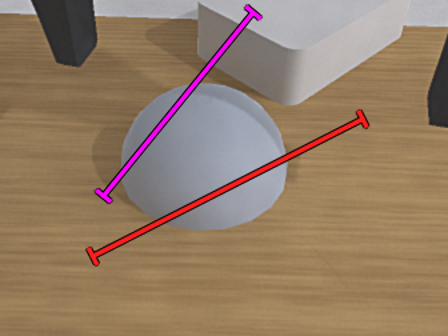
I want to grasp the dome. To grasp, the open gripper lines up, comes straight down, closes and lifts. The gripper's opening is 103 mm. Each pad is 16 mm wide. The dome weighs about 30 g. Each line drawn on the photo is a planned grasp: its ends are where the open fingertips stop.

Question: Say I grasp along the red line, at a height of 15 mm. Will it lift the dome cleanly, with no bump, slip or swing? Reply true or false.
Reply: false
